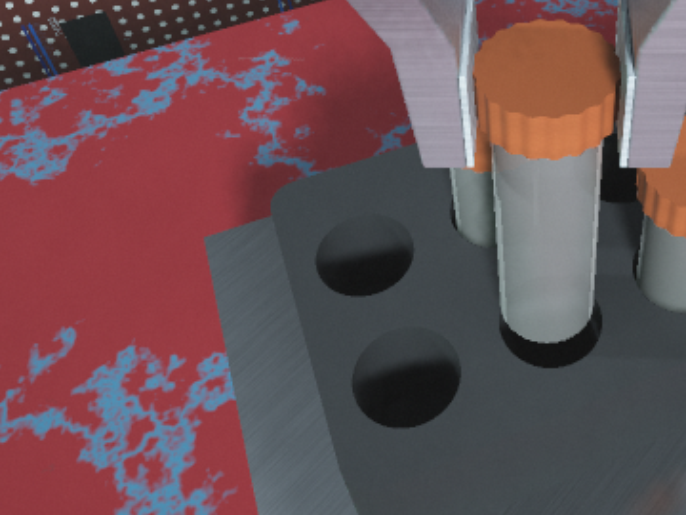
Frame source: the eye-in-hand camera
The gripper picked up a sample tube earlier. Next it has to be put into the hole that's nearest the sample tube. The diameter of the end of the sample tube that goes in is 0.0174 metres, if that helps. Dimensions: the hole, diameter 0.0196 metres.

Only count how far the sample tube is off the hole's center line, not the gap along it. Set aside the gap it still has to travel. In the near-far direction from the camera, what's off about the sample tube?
It's too far from the camera.
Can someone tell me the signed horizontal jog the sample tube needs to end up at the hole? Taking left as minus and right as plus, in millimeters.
+0.7 mm
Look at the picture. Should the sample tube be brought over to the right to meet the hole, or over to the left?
right
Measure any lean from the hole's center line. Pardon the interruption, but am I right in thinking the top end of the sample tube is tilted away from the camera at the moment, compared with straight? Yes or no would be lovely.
Yes
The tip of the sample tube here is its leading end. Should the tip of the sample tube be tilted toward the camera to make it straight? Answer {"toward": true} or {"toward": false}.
{"toward": false}
